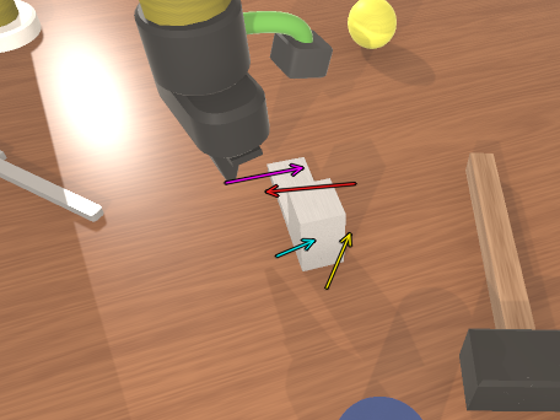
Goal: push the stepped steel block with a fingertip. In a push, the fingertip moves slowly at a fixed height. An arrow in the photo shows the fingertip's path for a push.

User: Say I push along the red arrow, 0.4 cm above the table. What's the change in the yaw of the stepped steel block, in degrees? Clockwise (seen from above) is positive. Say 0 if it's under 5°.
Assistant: -37
